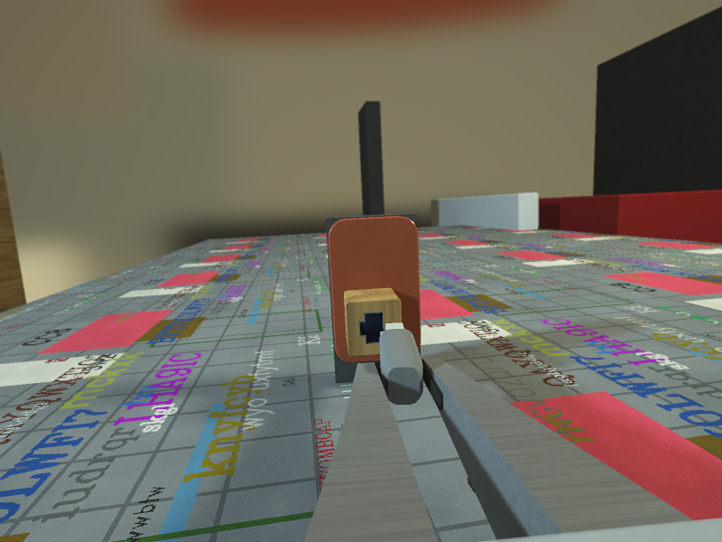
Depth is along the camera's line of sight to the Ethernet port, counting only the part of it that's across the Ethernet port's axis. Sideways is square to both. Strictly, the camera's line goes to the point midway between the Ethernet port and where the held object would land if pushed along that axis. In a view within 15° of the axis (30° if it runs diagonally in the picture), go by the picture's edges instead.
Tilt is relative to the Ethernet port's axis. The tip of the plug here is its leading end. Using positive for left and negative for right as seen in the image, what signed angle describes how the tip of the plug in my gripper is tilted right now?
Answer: -4.7°
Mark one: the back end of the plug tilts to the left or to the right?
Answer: left
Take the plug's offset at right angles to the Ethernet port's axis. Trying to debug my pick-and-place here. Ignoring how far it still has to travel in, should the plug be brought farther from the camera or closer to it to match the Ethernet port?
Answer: Closer
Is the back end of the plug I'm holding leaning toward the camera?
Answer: Yes.
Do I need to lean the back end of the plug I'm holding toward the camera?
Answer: No.
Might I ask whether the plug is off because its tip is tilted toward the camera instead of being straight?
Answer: No
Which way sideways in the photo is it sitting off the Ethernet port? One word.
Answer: right
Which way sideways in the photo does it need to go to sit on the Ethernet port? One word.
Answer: left
